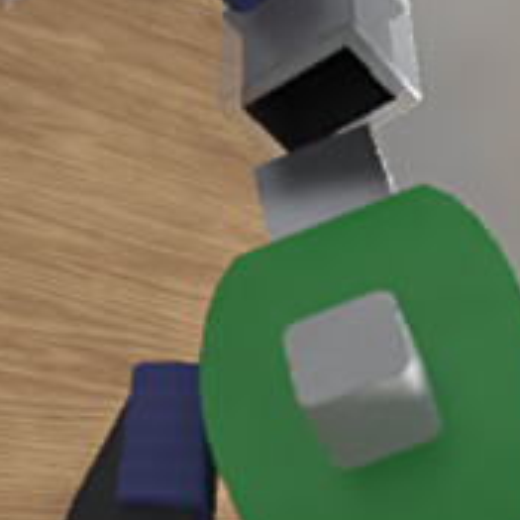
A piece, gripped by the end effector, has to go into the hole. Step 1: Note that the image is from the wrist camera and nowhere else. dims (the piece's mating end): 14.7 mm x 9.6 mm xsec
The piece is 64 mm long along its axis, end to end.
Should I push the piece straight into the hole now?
Not yet. Swing the piece's tail end 8° left and 6° to the far side, pivoting on its tip. Turn it 17° counterclockwise, as seen from its tail end. Shift the piece 7.4 mm to the near side. Then slide it straight in.

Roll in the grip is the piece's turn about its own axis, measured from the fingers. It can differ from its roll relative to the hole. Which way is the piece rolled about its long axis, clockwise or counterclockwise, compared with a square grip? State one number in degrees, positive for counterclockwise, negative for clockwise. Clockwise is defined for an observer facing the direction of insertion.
19

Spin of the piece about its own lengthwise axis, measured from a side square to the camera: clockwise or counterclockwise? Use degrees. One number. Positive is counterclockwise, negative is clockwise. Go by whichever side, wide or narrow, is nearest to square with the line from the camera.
7

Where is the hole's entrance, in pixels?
(318, 103)

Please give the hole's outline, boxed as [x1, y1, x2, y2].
[241, 44, 396, 157]

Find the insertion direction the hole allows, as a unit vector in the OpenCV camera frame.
[-0.06, -0.78, 0.62]

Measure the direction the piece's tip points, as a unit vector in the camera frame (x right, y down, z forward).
[-0.19, -0.70, 0.69]

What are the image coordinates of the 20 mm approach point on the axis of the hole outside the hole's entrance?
(324, 221)

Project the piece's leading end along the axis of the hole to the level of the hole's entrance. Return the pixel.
(321, 148)

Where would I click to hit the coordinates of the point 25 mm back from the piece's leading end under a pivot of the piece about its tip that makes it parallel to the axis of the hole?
(330, 330)

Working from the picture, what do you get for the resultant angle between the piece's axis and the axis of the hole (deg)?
10
